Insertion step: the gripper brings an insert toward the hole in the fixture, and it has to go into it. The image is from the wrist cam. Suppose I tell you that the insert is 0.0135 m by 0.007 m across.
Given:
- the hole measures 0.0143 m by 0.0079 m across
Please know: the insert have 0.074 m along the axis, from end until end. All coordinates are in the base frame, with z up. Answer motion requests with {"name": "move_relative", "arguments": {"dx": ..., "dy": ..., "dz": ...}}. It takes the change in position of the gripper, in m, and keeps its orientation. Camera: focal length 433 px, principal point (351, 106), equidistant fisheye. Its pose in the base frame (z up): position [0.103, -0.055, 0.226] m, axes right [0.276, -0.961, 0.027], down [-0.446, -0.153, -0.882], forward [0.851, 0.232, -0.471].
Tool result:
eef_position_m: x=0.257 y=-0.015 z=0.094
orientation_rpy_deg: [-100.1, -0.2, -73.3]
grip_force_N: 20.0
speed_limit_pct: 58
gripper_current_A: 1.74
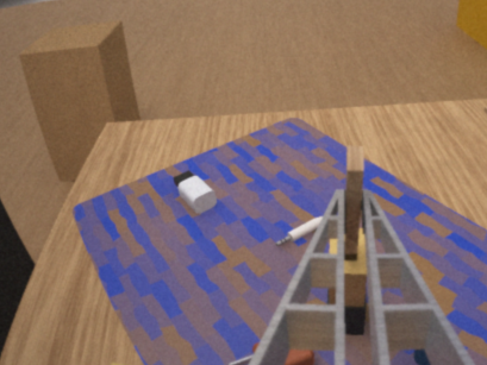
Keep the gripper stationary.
{"name": "move_relative", "arguments": {"dx": 0.000, "dy": 0.000, "dz": 0.000}}
